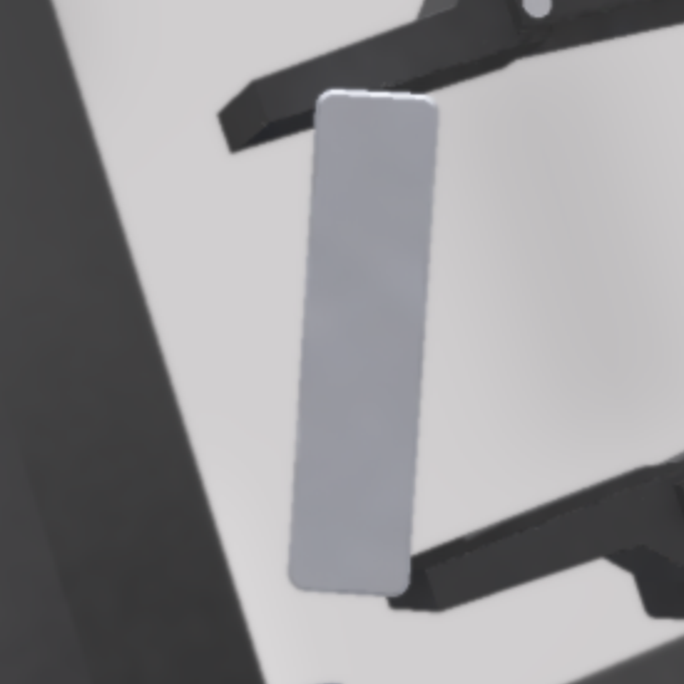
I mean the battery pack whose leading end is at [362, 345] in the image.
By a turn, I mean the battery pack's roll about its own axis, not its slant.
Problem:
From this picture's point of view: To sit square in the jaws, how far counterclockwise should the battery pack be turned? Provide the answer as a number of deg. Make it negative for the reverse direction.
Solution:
23
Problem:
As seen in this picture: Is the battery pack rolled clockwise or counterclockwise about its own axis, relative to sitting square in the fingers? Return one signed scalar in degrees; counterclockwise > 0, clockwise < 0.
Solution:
-23
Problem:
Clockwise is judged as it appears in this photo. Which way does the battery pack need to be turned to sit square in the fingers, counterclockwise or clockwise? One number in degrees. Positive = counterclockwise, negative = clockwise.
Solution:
23
